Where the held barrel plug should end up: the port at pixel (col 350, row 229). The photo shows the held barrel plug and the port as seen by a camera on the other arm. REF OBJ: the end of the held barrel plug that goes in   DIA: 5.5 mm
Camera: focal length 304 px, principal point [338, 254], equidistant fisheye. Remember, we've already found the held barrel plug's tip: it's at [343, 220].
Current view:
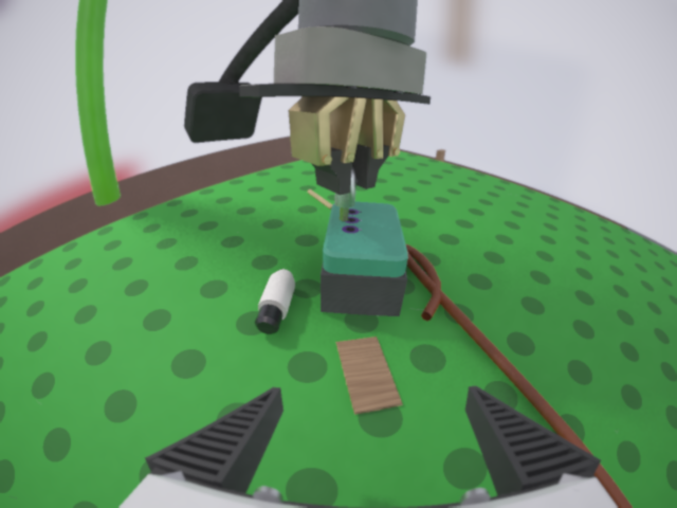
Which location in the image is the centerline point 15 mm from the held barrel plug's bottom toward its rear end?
[345, 197]

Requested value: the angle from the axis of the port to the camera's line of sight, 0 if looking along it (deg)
63°

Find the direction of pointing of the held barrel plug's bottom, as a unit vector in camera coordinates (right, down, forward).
[-0.06, 0.86, 0.51]

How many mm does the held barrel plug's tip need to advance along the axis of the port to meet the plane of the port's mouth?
2.1 mm

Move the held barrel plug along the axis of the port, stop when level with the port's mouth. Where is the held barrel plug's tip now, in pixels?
[343, 223]

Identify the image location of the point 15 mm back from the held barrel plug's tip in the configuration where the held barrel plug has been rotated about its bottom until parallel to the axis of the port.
[344, 198]

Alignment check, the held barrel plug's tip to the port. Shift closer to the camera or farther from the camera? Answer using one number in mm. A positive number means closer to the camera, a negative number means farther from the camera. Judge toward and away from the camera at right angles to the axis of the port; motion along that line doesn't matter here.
7.2

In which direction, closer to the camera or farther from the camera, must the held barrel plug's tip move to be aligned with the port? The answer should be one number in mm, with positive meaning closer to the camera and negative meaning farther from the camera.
7.2

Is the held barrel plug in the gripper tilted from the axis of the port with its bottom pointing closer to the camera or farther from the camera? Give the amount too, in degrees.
Closer, 1°
